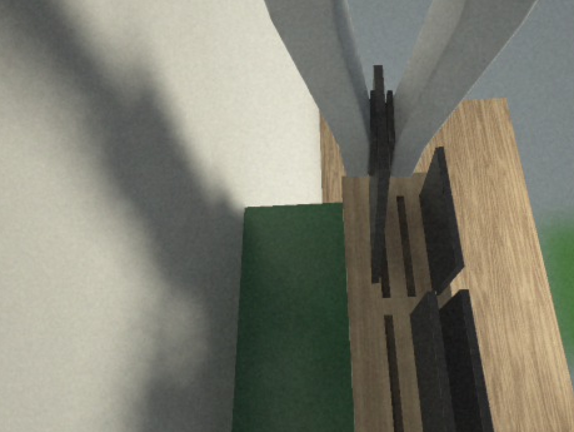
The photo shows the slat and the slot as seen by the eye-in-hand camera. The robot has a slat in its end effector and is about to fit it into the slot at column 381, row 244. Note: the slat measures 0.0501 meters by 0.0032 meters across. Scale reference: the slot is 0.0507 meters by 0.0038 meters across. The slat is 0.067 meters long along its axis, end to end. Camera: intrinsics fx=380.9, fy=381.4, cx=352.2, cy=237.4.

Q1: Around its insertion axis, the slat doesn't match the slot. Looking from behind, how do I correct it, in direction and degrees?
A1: Counter-clockwise by 3°
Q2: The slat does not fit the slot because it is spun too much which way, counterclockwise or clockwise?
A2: clockwise
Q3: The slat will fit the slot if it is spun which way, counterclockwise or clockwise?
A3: counterclockwise
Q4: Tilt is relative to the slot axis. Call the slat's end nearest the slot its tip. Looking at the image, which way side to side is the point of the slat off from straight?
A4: Right
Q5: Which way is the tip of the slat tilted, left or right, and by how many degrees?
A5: Right, 3 degrees
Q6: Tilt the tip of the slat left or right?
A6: Left
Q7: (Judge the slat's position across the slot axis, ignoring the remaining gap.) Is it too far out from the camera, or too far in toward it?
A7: Too far out from the camera, 1.8 mm.
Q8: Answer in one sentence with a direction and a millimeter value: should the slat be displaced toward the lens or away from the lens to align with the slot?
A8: It should be displaced 1.8 mm toward the lens.
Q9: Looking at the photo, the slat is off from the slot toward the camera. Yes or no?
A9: No
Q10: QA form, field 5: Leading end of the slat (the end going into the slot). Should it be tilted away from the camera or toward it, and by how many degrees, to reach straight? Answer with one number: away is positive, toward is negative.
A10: 11°
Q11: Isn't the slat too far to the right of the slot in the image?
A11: No
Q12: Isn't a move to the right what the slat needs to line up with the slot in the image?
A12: Yes
